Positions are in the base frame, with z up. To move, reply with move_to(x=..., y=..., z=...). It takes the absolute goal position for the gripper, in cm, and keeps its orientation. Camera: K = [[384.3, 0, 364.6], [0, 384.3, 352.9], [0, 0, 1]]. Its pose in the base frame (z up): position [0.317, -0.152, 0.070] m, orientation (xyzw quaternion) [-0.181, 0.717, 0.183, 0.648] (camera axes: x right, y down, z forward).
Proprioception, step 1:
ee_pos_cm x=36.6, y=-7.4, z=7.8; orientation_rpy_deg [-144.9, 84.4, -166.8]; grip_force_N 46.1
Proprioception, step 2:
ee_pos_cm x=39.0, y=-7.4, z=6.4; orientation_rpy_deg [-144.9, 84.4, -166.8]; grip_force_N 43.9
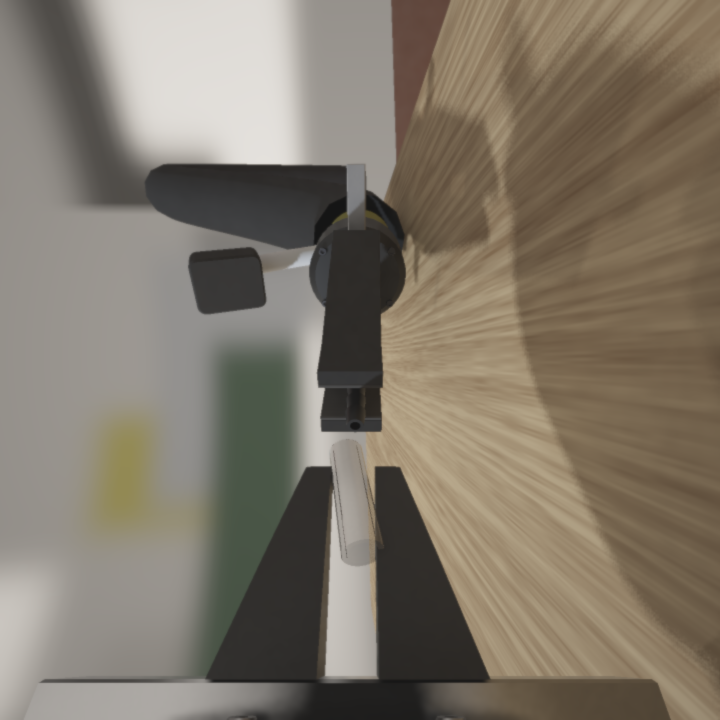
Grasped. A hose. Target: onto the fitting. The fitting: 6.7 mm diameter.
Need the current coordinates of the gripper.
x=39.0, y=-7.4, z=6.4
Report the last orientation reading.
[-144.9, 84.4, -166.8]
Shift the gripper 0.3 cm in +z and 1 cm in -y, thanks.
move_to(x=39.0, y=-8.4, z=6.7)
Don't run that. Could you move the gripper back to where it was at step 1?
move_to(x=36.6, y=-7.4, z=7.8)
